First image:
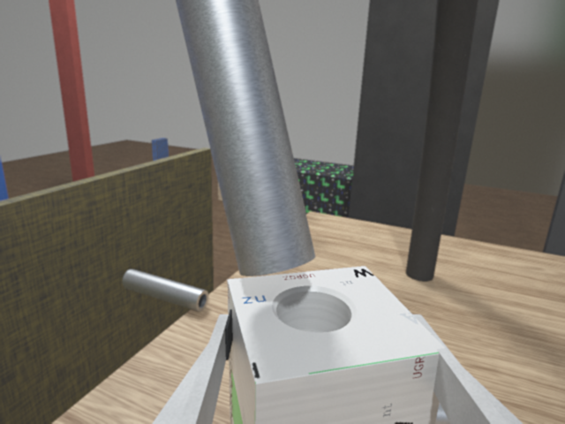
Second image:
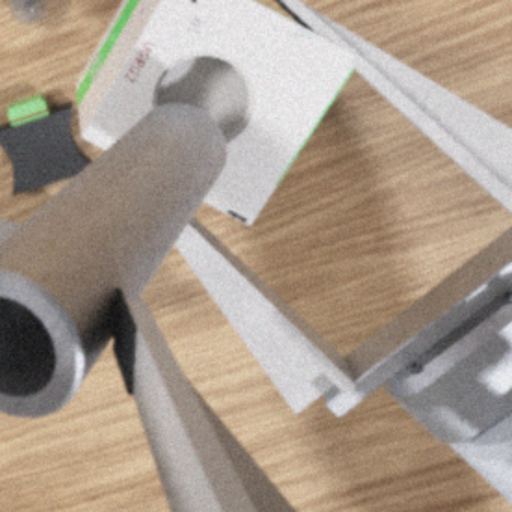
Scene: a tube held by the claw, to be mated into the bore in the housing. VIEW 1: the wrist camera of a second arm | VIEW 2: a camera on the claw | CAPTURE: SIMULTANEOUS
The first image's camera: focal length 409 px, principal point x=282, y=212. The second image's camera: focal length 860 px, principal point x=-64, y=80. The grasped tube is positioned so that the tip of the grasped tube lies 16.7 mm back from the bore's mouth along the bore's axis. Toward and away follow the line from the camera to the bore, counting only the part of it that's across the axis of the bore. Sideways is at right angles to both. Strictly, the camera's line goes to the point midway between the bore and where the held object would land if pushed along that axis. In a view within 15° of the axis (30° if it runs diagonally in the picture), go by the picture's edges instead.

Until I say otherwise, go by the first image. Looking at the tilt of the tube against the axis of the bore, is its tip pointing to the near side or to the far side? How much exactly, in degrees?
near side, 15°
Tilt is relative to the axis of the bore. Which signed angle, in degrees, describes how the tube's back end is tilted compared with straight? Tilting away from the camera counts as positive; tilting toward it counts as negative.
+15°
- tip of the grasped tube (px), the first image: x=277, y=264
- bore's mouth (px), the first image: x=314, y=306
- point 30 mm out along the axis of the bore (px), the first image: x=318, y=230
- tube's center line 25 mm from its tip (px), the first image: x=261, y=194
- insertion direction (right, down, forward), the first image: [-0.03, 0.94, 0.33]
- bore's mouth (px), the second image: x=203, y=101
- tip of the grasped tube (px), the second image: x=178, y=148
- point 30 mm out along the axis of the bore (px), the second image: x=222, y=128
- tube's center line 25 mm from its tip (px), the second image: x=156, y=174
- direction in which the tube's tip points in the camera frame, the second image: [0.48, -0.21, 0.85]
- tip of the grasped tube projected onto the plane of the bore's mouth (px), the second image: x=171, y=132
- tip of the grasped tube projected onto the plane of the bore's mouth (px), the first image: x=276, y=305
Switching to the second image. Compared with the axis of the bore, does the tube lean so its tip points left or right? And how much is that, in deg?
right, 18°
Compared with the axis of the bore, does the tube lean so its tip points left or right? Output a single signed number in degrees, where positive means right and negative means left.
18
